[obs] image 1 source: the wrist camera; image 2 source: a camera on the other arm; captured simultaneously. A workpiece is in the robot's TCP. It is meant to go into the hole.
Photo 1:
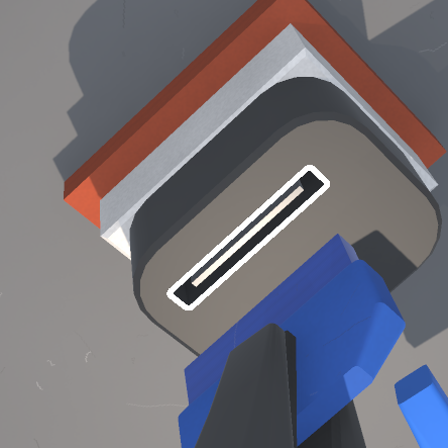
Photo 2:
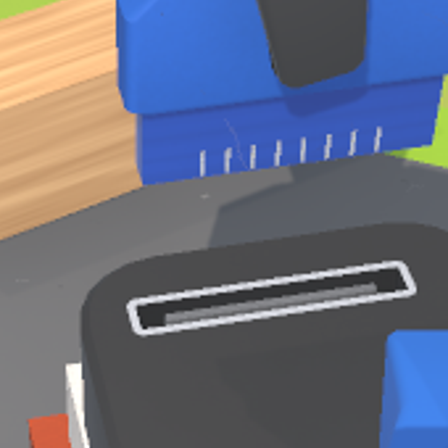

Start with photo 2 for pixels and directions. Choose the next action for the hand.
It's lined up and straight, so slide it straight in.
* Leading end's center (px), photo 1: (267, 308)
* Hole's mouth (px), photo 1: (247, 239)
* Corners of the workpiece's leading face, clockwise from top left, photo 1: (183, 368), (337, 232), (353, 247), (200, 381)
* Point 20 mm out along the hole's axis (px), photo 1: (265, 298)
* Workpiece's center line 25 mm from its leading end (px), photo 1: (296, 406)
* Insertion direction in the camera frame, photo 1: [-0.21, -0.41, 0.89]
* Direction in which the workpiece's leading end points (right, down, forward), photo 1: [-0.21, -0.41, 0.89]
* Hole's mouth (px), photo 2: (272, 297)
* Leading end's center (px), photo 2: (284, 155)
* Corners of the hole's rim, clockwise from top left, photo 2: (134, 305), (398, 266), (408, 290), (141, 329)
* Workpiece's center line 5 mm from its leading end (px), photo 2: (287, 121)
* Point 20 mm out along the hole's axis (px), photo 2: (282, 177)
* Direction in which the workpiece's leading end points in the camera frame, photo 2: [0.02, 0.66, 0.75]
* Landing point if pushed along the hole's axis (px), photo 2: (271, 296)
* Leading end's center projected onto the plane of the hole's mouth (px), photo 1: (247, 238)
